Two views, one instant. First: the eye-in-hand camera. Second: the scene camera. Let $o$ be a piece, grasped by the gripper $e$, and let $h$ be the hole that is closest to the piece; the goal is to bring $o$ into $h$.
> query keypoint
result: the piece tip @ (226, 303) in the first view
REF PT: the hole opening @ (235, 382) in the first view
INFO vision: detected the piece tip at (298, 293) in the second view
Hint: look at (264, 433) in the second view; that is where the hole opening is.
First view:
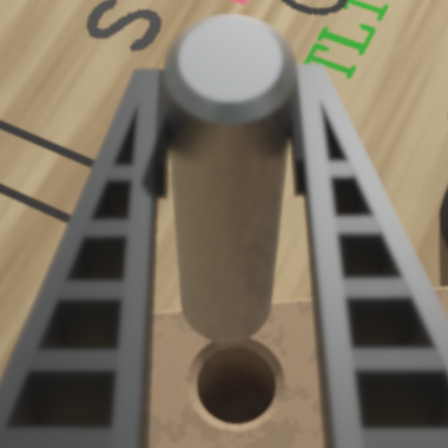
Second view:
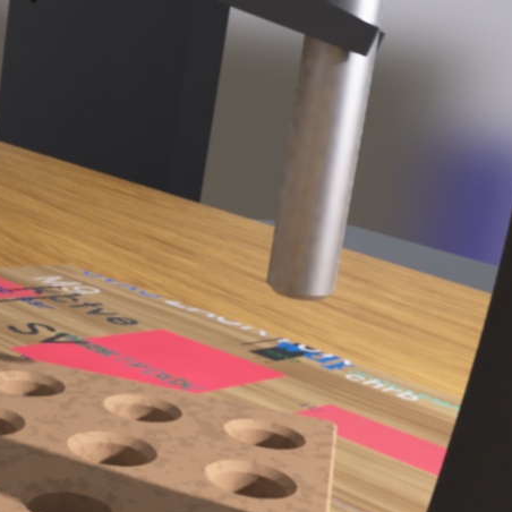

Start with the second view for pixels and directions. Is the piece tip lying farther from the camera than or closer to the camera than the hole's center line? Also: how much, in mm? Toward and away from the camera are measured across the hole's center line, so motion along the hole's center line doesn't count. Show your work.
The second view: tip at (298, 293), hole at (264, 433)
The first view: tip at (226, 303), hole at (235, 382)
Let g be the gap along the axis, d the offset away from the second view's camera, and s the offset to the right in the second view
s ≈ 2.3 mm
In the second view it looks 35.8 mm out along the axis: 0.95 g + 0.32 d = 35.8
In the first view it looks 0.1 mm across the axis (right is positive): -1.0 d = 0.1
Solving: g = 37.7 mm, d = -0.1 mm
Answer: 0.1 mm closer
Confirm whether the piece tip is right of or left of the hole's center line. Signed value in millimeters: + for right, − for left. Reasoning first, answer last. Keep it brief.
Tip at (298, 293), hole at (264, 433)
Gap along the axis ≈ 37.8 mm
Pushed straight in, it lands at (273, 435)
Its miss has a component of 8.9 px right
Scale that way ≈ 3.93 px/mm
Offset = 8.9 / 3.93 = 2.3 mm
Answer: 2.3
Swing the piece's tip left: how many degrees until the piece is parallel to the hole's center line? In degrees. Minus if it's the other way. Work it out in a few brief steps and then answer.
Tip at (298, 293)
50 mm back along its center line: (331, 92)
If it were straight, that would be at (334, 92)
The difference has a component of 2.6 px left
At about 4.23 px/mm, that's 2.6 / 4.23 = 0.6 mm
Its top leans asin(0.6 / 50) = 1° that way, so its tip points right
Answer: 1
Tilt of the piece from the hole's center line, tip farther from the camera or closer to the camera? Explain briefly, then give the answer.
If it were straight, the piece would be seen about 79° from end-on
It's seen about 76° from end-on
Its top leans 79 - 76 = 3° closer to the camera, so its tip points farther from the camera
Answer: Farther
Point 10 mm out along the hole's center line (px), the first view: (233, 366)
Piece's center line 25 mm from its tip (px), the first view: (226, 246)
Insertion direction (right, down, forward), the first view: [0.12, 0.52, 0.84]
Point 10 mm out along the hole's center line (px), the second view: (271, 397)
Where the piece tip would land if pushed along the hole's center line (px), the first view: (234, 372)
